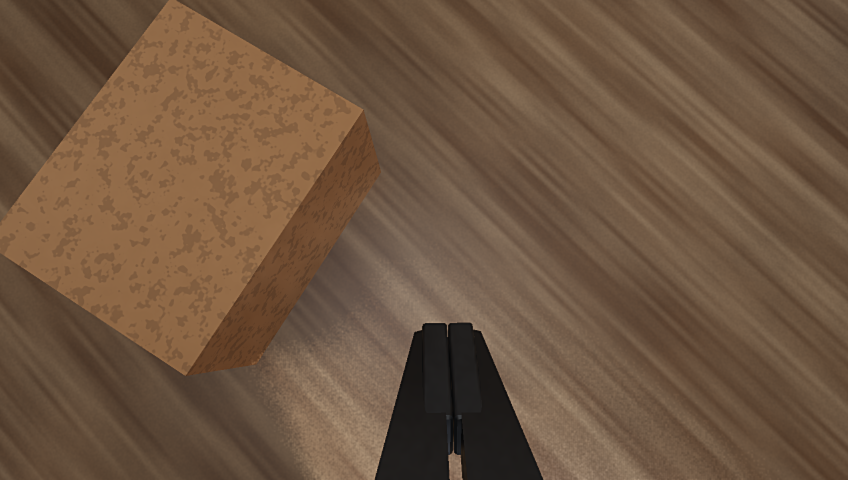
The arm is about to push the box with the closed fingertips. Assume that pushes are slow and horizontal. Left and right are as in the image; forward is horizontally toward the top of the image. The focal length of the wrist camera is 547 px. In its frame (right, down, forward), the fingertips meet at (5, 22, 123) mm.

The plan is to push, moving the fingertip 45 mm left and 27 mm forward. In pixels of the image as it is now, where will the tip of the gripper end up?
(254, 219)

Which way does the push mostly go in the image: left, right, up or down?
left

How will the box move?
It slides along with almost no turn.
